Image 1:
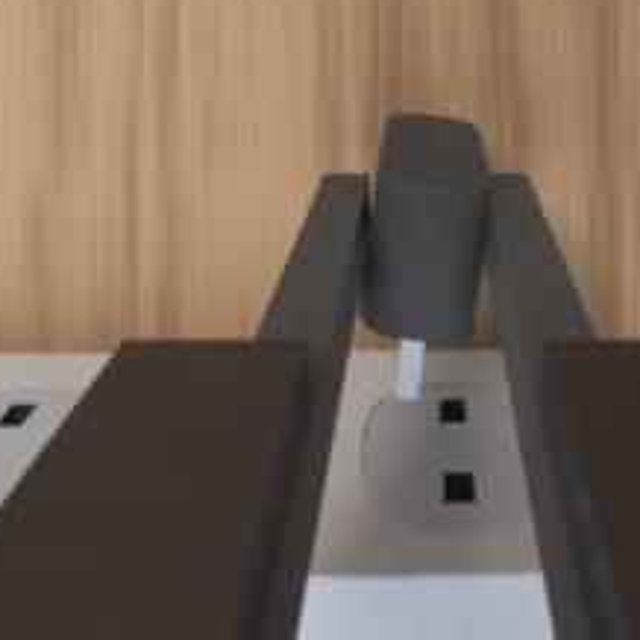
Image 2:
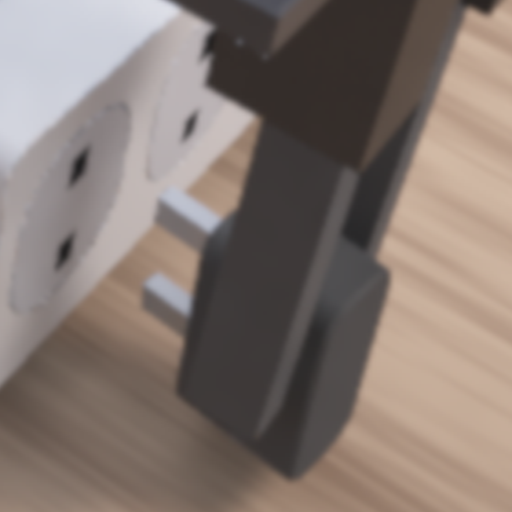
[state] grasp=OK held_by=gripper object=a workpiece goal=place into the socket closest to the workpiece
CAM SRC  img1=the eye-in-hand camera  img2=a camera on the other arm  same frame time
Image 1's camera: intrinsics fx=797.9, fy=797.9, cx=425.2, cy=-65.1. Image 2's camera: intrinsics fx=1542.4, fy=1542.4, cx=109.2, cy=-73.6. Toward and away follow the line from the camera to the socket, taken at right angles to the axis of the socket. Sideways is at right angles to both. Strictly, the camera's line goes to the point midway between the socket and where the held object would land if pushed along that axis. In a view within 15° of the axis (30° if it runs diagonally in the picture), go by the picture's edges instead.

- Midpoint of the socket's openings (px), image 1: (455, 446)
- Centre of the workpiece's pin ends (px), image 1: (407, 354)
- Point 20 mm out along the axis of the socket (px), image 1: (455, 337)
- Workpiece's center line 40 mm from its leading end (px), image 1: (433, 152)
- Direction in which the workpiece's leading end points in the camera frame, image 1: [-0.12, 0.99, 0.05]
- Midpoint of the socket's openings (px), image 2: (71, 210)
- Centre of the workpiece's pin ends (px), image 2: (154, 246)
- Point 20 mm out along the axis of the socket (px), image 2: (166, 268)
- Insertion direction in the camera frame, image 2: [-0.81, -0.43, 0.39]
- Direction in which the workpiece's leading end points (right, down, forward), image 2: [-0.75, -0.44, 0.50]
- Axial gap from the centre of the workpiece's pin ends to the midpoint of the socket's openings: 13.0 mm
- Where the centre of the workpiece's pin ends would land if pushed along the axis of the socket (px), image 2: (95, 210)
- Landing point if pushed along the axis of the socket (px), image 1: (407, 421)

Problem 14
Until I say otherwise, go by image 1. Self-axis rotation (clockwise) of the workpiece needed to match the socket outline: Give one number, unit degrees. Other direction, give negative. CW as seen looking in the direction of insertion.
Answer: -1

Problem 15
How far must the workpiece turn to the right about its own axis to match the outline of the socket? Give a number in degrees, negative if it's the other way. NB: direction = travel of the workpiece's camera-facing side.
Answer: 1

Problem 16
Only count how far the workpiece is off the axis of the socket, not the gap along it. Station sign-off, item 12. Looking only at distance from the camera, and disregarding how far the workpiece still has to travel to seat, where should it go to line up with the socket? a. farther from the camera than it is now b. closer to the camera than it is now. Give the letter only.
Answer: b

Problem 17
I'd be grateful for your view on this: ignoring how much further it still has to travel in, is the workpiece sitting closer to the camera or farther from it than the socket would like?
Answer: farther

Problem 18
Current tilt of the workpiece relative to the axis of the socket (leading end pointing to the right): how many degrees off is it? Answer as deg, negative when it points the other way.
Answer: -7

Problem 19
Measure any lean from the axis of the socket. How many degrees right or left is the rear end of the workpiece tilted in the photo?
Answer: 7° right.

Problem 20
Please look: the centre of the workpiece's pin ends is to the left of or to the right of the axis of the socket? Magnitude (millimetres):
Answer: Left, 9.0 mm

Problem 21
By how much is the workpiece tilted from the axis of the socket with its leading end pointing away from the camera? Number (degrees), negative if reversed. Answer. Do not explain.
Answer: 3

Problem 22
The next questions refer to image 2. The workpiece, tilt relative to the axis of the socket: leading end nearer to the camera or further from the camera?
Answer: Further
